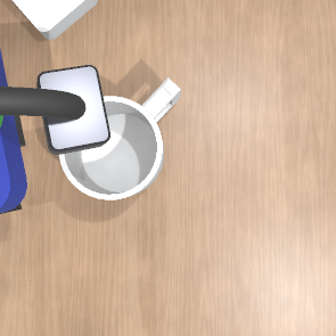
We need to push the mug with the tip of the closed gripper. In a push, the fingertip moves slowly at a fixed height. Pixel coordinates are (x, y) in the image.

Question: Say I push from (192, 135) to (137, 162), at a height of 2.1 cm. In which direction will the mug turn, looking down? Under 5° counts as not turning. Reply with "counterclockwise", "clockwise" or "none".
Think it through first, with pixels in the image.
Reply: In the image, it goes mostly left.
The center of mass is at (122, 144).
The push's line passes below the center of mass.
Pushing left, below the center of mass, turns it clockwise.
Answer: clockwise
